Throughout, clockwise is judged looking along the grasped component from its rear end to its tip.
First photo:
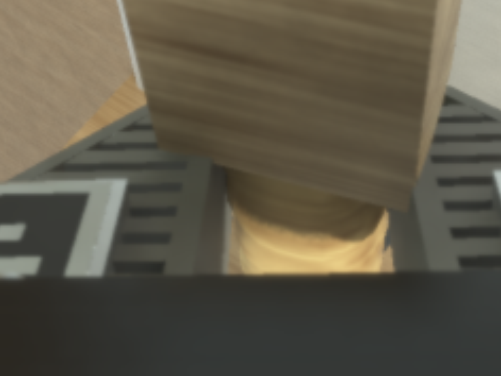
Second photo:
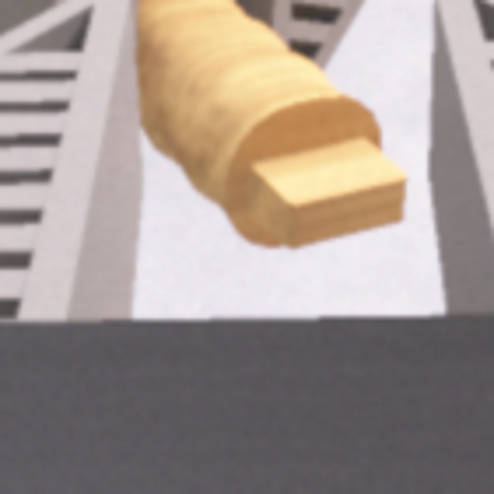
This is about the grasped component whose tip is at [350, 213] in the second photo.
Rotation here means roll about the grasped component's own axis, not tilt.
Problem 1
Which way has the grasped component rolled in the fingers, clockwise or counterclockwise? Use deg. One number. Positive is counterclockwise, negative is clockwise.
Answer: -17

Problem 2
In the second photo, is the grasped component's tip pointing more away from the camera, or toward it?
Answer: Toward
